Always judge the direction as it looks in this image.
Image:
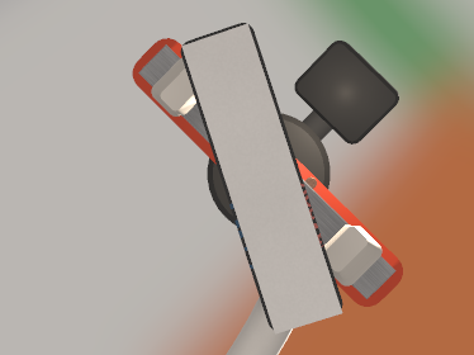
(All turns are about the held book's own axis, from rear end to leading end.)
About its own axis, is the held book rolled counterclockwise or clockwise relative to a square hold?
Clockwise
